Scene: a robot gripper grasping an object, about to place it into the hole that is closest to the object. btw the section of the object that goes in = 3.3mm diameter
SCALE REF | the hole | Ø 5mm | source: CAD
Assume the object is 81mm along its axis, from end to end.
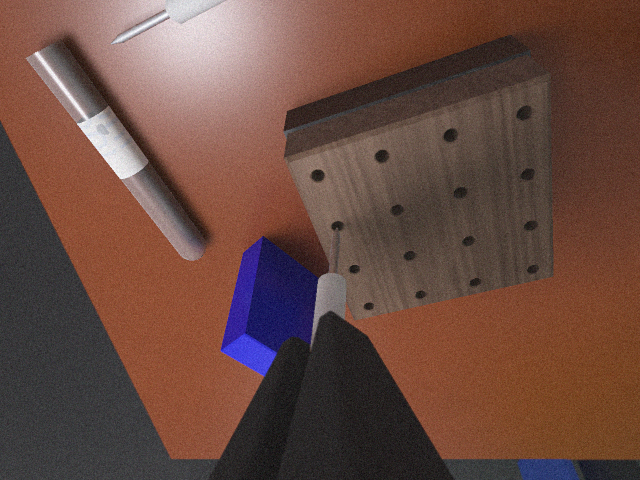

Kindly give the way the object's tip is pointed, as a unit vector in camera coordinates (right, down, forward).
[0.09, -0.68, 0.73]
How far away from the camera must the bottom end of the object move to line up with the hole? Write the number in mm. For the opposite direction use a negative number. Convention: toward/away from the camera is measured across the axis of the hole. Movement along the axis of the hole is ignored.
1
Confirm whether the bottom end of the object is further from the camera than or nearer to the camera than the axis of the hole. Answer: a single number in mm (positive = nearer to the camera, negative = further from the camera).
1
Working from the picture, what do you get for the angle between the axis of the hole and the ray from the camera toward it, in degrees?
36
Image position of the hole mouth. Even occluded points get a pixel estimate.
[337, 226]
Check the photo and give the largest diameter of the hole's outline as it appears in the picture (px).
12
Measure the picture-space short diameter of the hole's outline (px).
10
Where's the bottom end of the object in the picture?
[336, 228]
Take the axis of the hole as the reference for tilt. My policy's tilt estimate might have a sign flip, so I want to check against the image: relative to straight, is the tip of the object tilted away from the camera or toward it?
The tip is tilted toward the camera.
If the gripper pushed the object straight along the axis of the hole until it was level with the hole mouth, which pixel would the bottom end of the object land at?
[336, 225]
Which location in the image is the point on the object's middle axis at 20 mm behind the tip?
[333, 263]
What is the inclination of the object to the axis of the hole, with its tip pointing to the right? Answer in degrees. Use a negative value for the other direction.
4
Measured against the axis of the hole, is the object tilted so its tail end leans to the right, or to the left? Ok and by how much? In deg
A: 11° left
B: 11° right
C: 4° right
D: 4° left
D
